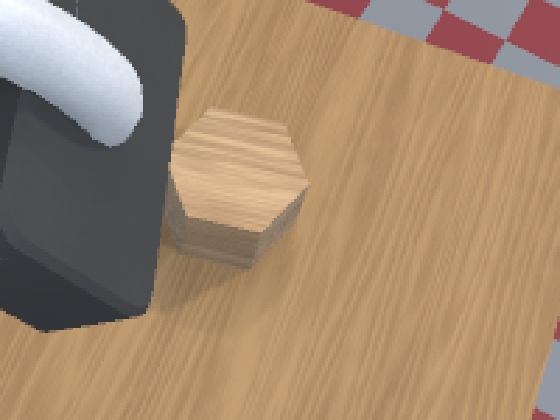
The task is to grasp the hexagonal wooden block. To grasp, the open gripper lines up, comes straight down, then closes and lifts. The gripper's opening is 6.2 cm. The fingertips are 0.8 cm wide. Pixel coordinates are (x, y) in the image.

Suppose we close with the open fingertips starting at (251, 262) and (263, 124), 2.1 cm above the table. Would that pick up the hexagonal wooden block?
Yes
